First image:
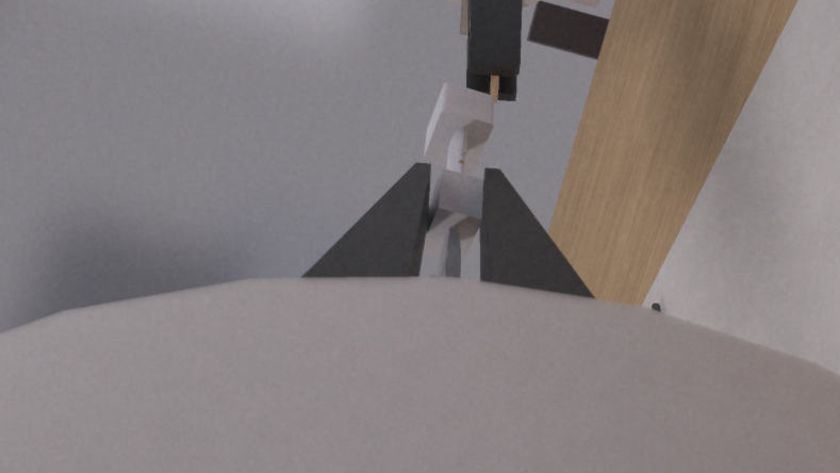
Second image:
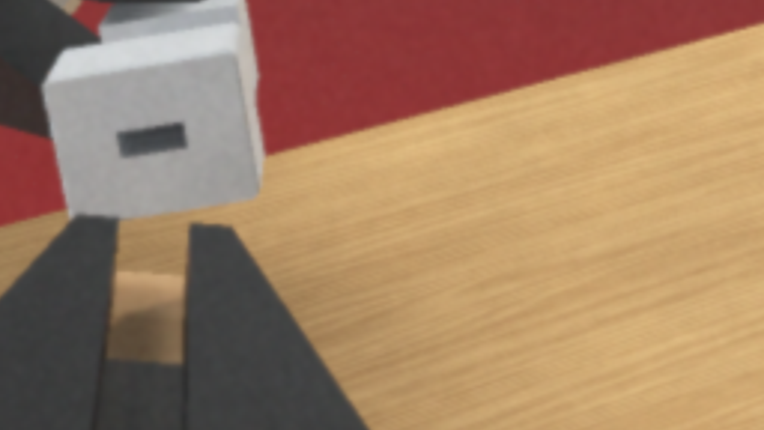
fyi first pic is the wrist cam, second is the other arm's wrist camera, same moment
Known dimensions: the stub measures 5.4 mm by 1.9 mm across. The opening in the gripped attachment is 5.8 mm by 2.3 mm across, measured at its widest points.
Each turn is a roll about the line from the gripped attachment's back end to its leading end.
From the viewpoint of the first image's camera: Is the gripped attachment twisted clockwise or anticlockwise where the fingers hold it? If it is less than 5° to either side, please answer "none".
Clockwise
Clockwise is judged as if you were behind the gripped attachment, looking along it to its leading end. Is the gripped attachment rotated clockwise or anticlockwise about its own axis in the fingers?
Clockwise
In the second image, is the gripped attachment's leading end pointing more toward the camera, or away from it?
Toward
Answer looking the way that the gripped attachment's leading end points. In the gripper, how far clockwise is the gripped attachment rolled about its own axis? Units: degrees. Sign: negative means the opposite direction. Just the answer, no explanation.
15
